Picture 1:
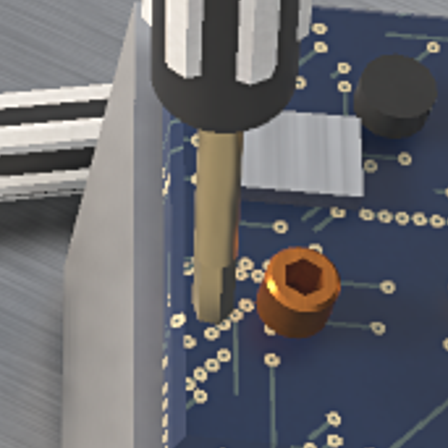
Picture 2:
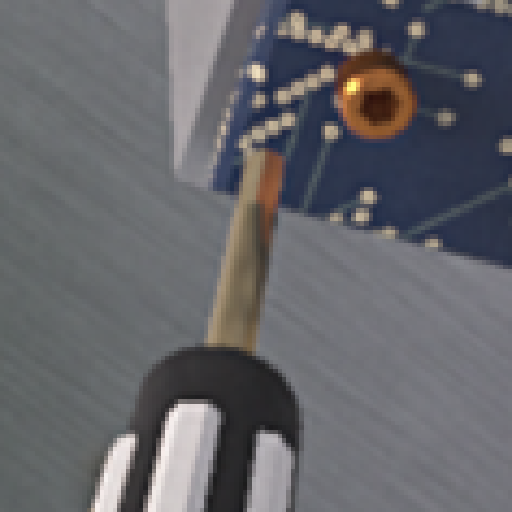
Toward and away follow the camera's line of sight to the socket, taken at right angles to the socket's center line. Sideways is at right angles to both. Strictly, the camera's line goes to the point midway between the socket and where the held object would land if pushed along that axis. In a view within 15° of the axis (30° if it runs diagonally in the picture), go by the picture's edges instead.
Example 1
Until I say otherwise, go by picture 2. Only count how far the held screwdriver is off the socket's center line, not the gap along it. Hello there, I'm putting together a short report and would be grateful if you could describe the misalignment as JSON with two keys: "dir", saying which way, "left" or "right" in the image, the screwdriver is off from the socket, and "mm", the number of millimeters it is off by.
{"dir": "left", "mm": 10}

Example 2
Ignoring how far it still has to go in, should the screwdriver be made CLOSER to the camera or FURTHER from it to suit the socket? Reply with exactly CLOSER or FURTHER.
CLOSER

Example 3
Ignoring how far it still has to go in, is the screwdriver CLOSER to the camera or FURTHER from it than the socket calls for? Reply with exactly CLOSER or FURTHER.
FURTHER

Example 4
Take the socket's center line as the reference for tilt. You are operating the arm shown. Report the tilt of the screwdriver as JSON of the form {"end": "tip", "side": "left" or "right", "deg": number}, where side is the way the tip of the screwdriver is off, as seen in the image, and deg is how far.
{"end": "tip", "side": "right", "deg": 8}

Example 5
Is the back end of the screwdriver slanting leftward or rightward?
It slants leftward.

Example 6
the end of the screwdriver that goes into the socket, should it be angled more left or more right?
left

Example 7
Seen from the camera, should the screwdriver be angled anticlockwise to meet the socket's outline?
No

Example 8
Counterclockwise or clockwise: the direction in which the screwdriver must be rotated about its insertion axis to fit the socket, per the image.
clockwise

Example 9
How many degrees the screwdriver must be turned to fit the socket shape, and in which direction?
16° clockwise

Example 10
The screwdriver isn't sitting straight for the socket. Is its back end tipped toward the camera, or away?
Toward

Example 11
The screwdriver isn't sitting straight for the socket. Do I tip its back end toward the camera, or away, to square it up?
Away
